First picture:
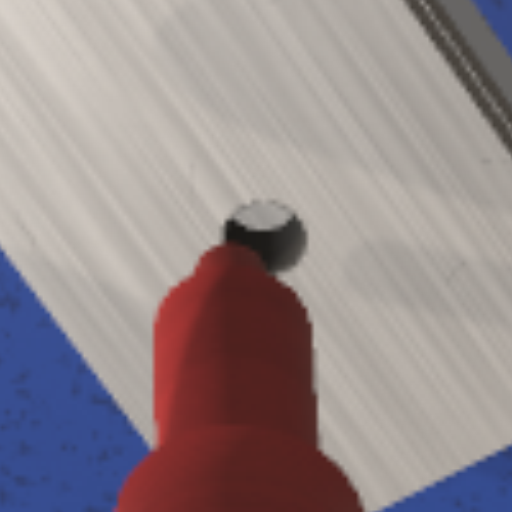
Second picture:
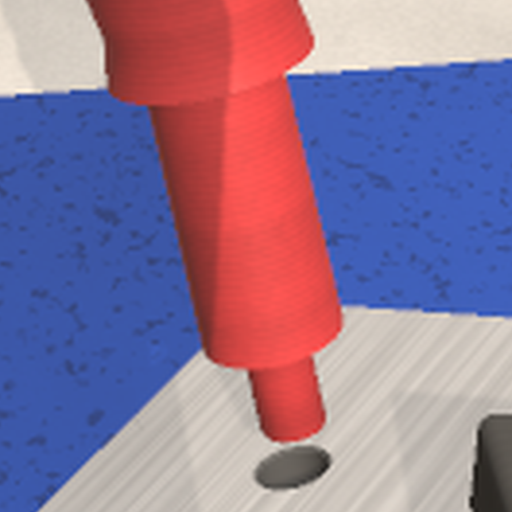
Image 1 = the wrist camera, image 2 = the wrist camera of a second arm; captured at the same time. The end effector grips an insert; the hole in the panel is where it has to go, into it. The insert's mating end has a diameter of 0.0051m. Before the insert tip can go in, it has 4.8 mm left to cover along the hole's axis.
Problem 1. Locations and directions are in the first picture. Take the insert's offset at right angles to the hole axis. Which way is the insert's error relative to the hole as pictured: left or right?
Left
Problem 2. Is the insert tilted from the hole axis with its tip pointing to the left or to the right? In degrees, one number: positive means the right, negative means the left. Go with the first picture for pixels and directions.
0.0
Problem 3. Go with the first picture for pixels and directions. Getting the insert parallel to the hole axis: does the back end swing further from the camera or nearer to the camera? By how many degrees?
nearer, 2.2 degrees
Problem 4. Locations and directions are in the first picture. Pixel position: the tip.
[230, 272]
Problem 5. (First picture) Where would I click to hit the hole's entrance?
[264, 239]
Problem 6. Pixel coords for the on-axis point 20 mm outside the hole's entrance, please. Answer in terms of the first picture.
[273, 383]
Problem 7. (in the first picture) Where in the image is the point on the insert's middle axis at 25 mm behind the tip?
[238, 482]
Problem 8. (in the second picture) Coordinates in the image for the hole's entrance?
[292, 467]
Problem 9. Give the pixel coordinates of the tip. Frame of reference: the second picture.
[294, 426]
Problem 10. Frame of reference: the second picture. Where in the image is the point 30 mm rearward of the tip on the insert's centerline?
[209, 59]
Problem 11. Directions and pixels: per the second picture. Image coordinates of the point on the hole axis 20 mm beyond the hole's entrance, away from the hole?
[229, 240]
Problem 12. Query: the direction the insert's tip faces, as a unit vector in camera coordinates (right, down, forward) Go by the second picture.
[0.24, 0.89, 0.38]
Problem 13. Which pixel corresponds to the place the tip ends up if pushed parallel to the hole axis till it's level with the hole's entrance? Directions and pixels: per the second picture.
[308, 479]
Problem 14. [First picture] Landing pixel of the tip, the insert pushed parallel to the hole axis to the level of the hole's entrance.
[229, 240]
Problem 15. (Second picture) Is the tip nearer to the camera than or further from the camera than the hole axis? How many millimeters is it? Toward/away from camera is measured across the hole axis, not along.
nearer, 2.3 mm
